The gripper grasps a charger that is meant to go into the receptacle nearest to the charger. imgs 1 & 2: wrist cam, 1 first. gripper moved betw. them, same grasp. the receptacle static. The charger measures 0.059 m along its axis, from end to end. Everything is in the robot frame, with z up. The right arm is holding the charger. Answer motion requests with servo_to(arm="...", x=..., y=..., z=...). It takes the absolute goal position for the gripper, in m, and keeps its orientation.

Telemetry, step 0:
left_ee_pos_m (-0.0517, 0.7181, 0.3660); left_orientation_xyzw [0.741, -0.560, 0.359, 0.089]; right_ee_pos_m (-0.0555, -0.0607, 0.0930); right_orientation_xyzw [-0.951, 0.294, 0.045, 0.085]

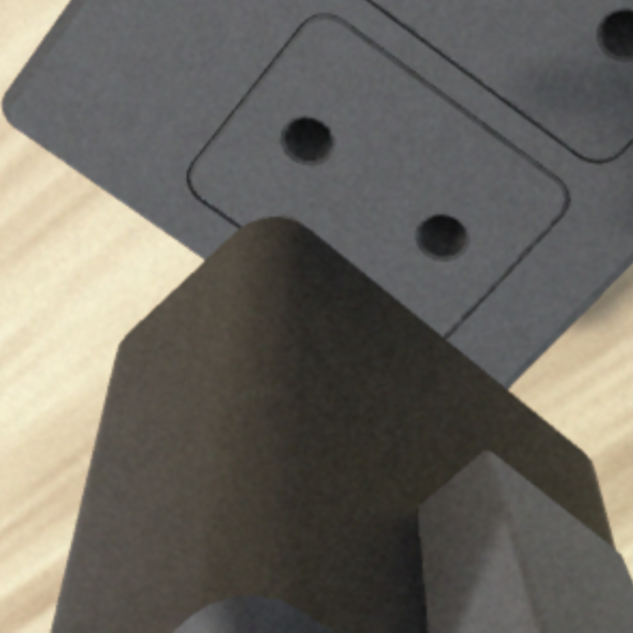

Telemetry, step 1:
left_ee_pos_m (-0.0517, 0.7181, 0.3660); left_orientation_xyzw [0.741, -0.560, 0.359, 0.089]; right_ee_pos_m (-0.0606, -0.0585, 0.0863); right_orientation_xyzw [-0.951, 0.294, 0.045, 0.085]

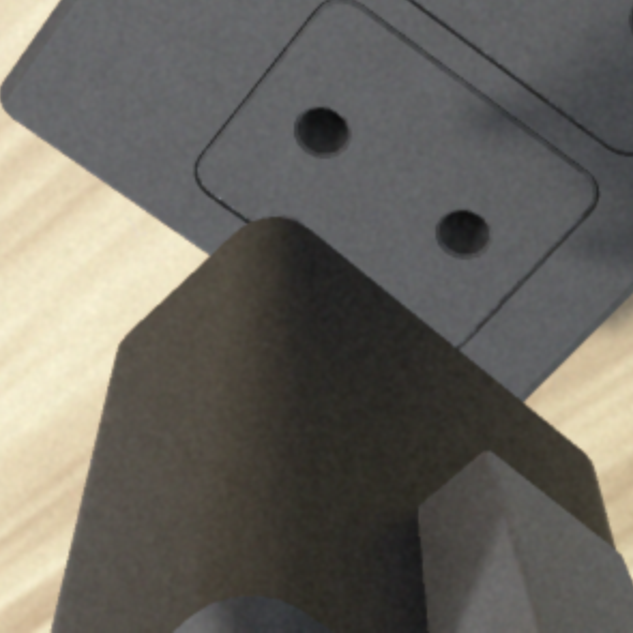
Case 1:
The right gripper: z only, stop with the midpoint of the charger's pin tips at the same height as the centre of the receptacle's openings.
servo_to(arm="right", x=-0.0606, y=-0.0585, z=0.0651)
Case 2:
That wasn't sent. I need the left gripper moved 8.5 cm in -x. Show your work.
Now at (-0.0517, 0.7181, 0.3660)
Move by (-0.0850, 0.0000, 0.0000)
x: -0.0517 - 0.0850 = -0.1367
y: 0.7181 + 0.0000 = 0.7181
z: 0.3660 + 0.0000 = 0.3660
Answer: servo_to(arm="left", x=-0.1367, y=0.7181, z=0.3660)
